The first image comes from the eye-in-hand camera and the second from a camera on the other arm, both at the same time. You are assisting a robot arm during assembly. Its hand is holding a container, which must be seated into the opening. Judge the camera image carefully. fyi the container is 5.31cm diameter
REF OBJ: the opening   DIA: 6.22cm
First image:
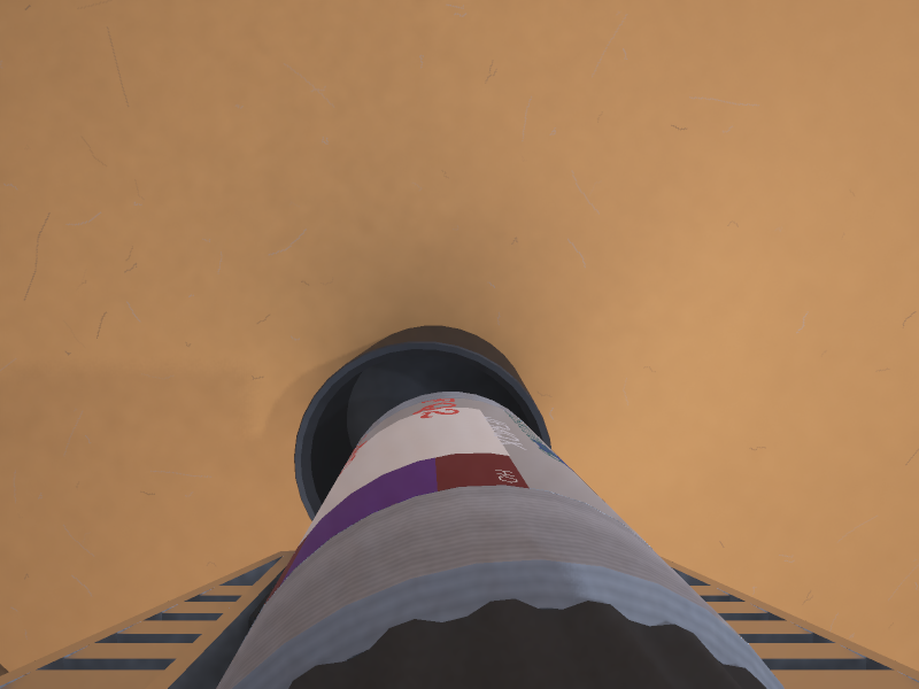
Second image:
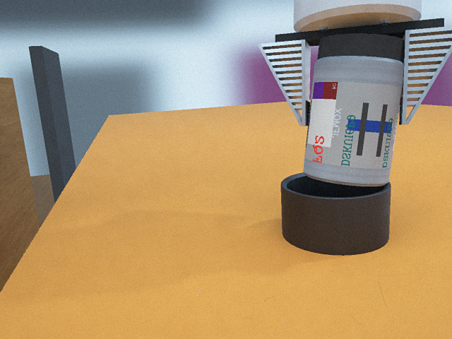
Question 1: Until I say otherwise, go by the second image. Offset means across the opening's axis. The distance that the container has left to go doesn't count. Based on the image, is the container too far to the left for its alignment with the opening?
No

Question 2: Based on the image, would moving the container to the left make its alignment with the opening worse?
No

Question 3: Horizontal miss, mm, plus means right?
6.5 mm

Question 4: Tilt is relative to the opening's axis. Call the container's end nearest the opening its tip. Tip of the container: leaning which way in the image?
Left

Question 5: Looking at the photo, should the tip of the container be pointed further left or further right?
It should be pointed further right.

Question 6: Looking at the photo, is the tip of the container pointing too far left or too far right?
It's pointing too far left.

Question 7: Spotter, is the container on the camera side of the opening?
Yes

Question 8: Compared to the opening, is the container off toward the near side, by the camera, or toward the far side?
Toward the near side, 4.5 mm.

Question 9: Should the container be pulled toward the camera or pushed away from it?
pushed

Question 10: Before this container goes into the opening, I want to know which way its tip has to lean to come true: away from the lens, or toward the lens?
Away from the lens

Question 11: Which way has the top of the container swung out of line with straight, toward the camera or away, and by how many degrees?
Away from the camera, 6.1°
